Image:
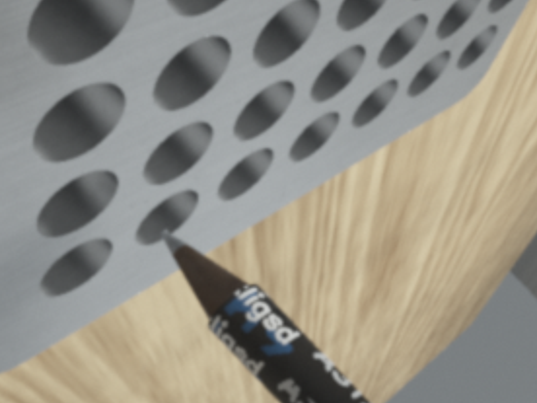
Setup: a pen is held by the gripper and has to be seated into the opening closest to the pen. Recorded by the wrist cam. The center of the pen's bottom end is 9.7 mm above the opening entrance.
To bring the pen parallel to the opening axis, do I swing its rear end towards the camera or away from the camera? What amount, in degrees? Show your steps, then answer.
Leading end at (162, 232)
20 mm back along its center line: (274, 349)
If it were straight, that would be at (274, 349)
The difference has a component of 0.0 px towards the camera
At about 1.72 px/mm, that's 0.0 / 1.72 = 0.0 mm
Its rear end leans asin(0.0 / 20) = 0° that way
So: 0°
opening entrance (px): (78, 204)
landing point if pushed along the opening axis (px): (109, 175)
